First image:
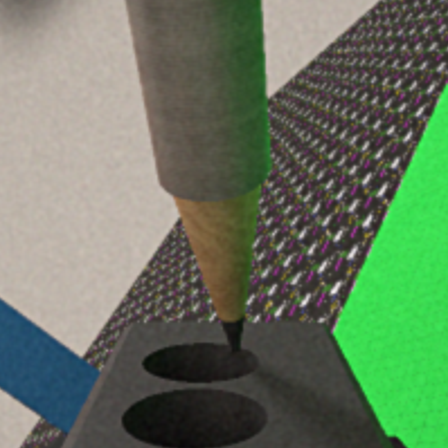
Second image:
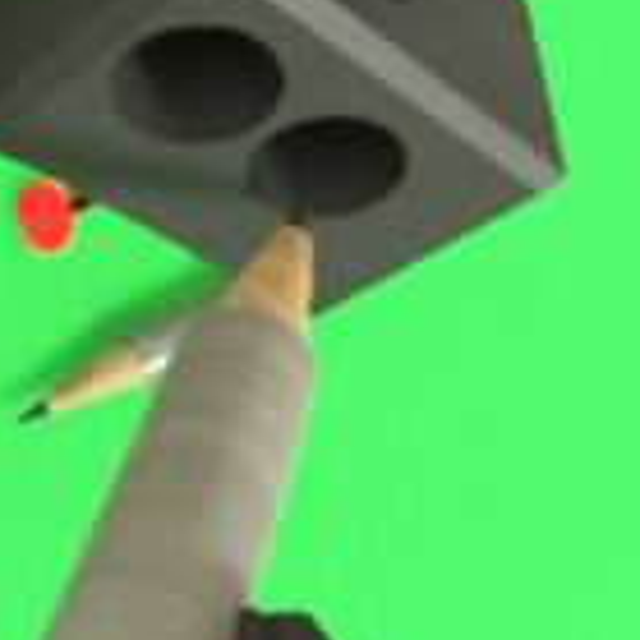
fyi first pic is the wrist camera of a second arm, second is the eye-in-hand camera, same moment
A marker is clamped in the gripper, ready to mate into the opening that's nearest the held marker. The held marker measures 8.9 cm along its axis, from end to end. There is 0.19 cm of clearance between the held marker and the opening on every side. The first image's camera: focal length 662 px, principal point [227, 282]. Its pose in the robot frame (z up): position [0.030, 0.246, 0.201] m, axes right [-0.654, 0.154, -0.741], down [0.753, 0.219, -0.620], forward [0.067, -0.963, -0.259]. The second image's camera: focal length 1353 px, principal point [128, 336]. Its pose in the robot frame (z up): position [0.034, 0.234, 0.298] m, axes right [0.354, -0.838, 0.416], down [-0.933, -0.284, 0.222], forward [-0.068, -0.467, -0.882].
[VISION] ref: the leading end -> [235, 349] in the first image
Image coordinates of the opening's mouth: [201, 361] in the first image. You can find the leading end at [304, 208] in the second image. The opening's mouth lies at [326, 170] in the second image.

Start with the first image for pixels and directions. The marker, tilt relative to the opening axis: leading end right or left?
Right
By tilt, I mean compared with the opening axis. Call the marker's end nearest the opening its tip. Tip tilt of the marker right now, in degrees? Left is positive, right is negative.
-6°
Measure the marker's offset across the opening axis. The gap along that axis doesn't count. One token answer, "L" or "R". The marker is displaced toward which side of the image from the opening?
R
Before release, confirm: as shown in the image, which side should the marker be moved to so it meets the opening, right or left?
Left
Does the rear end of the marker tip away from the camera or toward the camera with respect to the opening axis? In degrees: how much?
Toward, 28 deg
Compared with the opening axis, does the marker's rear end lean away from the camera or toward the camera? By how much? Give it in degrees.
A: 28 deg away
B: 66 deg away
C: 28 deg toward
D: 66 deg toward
C
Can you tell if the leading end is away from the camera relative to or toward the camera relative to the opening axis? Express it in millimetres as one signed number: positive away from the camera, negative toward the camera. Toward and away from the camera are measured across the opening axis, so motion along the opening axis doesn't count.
+2.1
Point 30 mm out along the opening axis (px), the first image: [199, 162]
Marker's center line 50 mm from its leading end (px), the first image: [197, 27]
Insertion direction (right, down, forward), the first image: [0.00, 0.98, 0.22]
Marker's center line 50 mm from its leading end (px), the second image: [200, 486]
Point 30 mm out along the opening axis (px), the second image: [352, 406]
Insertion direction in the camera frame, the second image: [-0.01, -0.85, 0.53]
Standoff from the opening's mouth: 1.2 mm
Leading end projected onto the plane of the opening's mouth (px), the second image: [303, 200]
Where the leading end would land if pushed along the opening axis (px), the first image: [235, 356]
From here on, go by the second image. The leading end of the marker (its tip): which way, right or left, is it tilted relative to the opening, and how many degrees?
Right, 12°
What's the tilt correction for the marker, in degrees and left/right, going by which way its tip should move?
12° left
